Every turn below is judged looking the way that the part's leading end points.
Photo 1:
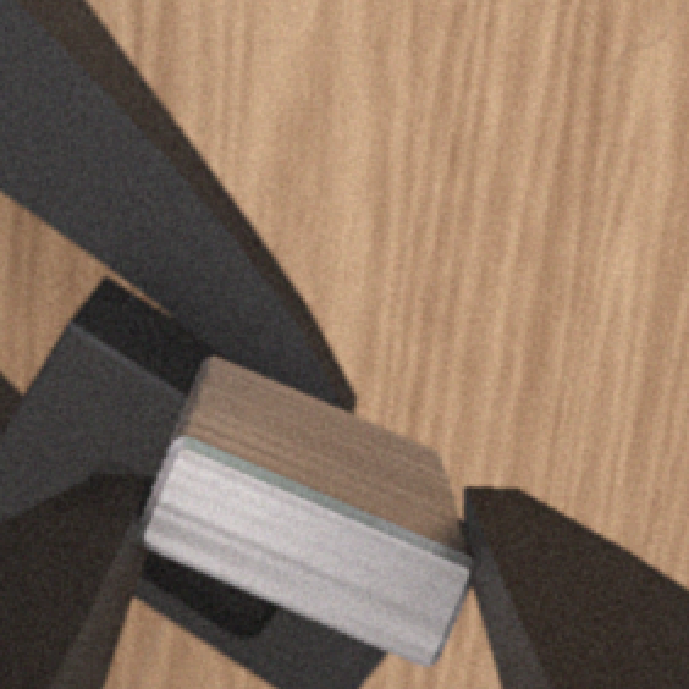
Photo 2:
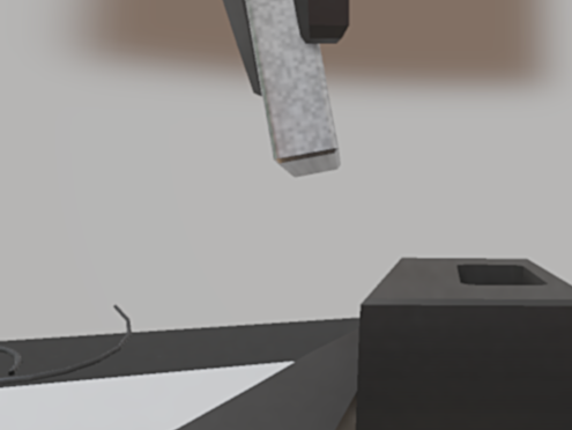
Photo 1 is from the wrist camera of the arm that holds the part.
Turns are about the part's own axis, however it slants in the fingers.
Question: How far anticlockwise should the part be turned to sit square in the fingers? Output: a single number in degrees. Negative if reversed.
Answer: 21.6

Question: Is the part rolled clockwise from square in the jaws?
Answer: yes
